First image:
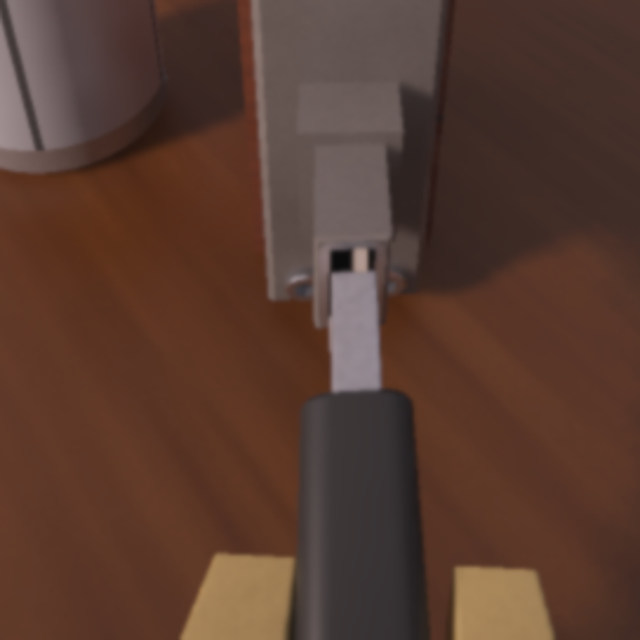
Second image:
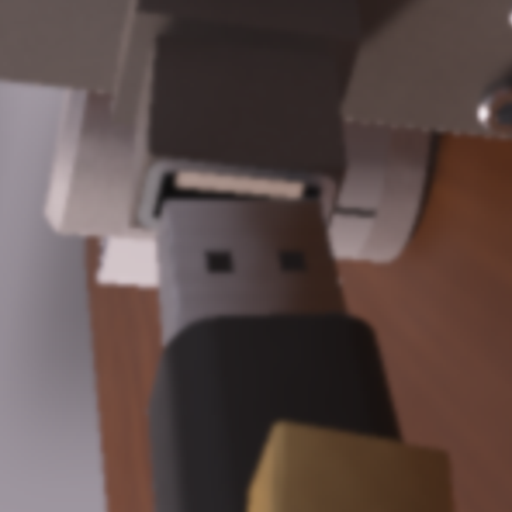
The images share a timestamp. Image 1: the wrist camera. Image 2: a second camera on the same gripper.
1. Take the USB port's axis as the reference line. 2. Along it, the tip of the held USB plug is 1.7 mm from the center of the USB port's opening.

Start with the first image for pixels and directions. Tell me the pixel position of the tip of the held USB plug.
(352, 300)

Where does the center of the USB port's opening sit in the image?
(351, 285)

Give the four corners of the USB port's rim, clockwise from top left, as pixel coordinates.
(328, 249), (376, 247), (372, 319), (328, 321)

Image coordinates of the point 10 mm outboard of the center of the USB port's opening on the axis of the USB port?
(354, 374)

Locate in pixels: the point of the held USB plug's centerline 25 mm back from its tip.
(360, 586)

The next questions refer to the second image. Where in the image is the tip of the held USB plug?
(239, 219)

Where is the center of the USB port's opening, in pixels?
(238, 201)

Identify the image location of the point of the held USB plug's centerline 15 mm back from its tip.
(269, 408)

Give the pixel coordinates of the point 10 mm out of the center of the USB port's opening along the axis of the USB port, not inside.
(239, 316)

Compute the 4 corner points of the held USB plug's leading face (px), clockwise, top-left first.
(165, 197), (322, 197), (308, 241), (153, 243)

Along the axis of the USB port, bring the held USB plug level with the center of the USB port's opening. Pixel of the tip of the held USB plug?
(238, 201)

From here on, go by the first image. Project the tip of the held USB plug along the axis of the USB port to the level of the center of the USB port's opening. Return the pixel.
(352, 285)

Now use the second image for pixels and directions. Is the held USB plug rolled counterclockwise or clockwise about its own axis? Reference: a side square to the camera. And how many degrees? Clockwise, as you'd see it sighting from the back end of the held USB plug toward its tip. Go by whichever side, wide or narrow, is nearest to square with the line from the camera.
clockwise, 18.4°

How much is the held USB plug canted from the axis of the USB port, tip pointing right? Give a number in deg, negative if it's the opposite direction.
-6.8

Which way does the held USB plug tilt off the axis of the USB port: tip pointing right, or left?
left

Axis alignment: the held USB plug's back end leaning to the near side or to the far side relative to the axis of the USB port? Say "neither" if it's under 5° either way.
neither

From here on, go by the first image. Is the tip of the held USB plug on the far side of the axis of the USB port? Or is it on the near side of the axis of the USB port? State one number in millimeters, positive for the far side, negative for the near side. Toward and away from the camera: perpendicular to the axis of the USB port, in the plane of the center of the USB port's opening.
0.0
